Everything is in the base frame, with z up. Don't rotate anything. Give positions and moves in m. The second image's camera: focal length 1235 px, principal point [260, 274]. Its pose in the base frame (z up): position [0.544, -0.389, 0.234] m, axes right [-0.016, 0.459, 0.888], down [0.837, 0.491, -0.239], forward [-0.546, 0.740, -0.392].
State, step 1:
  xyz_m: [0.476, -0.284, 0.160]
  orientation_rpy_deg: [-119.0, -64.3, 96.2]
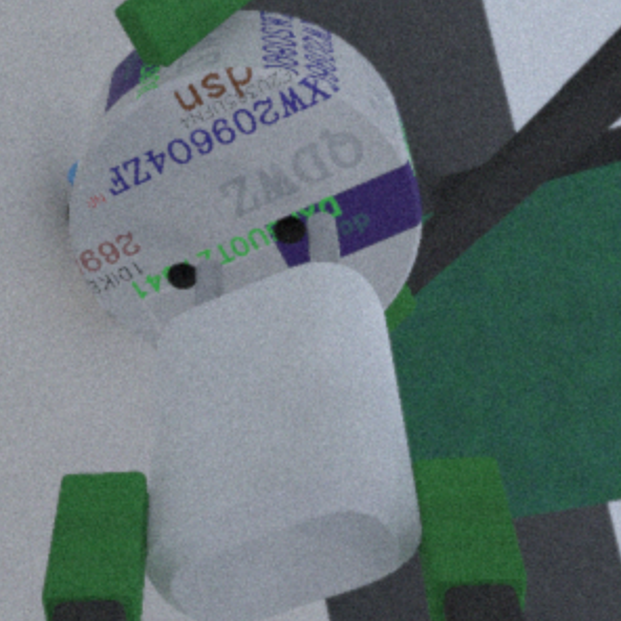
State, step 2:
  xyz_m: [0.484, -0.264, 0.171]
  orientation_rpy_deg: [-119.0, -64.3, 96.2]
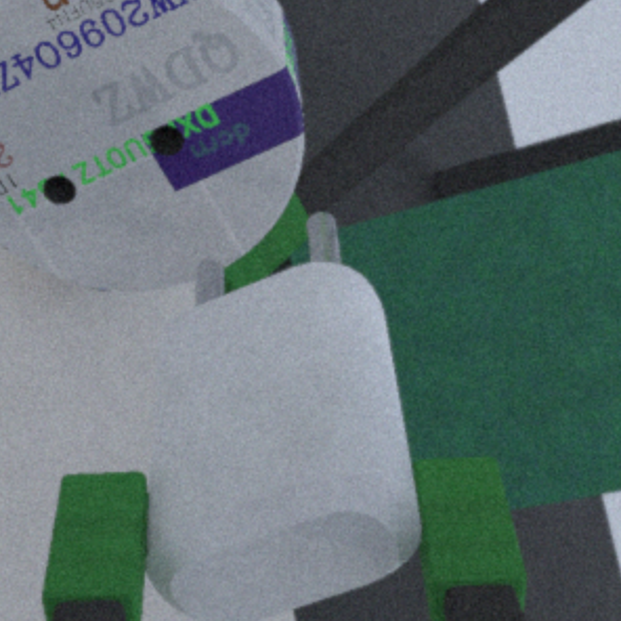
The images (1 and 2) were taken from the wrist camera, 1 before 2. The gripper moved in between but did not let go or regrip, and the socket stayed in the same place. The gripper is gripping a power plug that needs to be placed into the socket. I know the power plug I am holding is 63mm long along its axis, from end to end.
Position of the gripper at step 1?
[0.476, -0.284, 0.160]
